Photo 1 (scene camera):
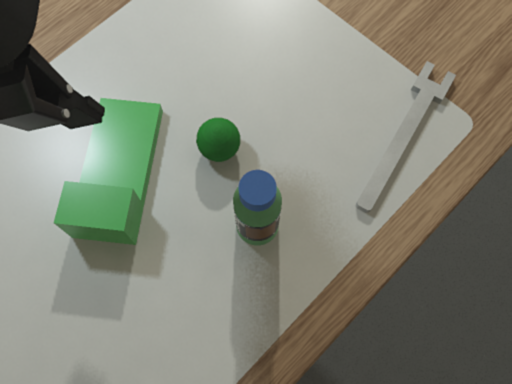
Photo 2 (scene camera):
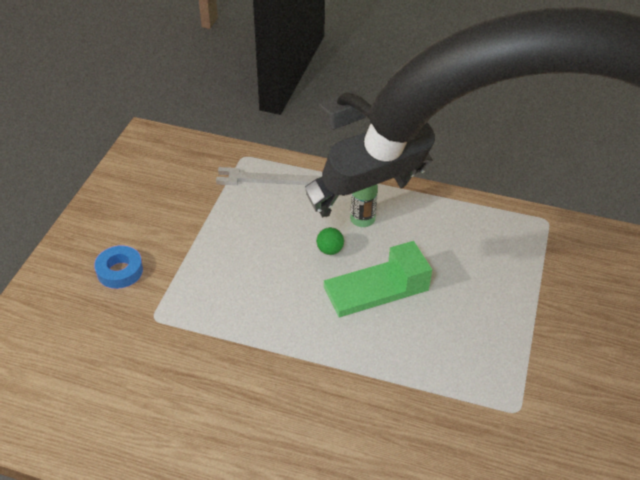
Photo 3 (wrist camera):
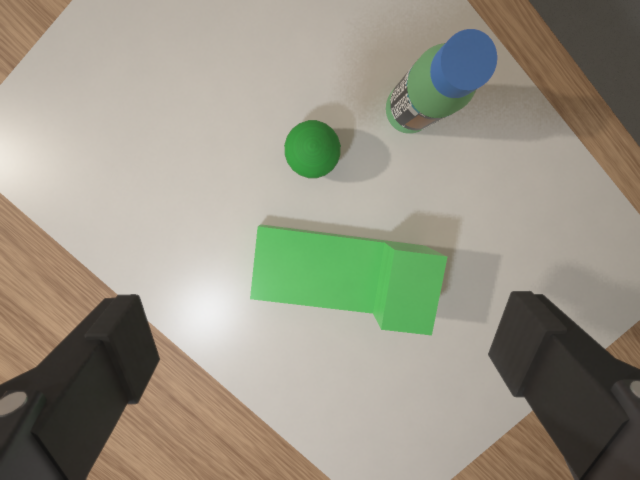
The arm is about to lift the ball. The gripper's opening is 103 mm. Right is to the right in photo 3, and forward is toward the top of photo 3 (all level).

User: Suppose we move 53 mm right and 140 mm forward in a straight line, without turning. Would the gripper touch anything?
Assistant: No.
